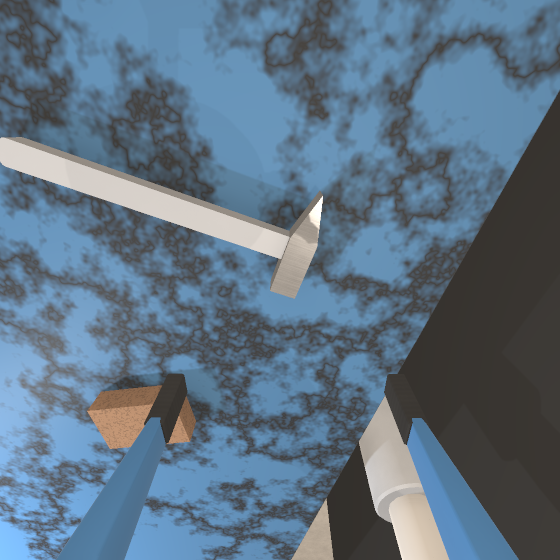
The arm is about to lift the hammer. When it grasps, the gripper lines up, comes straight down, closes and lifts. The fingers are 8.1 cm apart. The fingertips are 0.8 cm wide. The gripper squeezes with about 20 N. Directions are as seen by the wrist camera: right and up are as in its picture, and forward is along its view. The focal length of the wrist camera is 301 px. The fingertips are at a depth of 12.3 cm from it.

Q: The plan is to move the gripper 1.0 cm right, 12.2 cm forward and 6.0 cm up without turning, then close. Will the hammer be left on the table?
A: No

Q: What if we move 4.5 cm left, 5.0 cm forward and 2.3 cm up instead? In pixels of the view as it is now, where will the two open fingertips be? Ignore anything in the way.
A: (135, 312) and (275, 312)

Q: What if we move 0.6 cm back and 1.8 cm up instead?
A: (181, 341) and (390, 341)

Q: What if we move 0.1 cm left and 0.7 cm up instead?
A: (184, 364) and (382, 364)
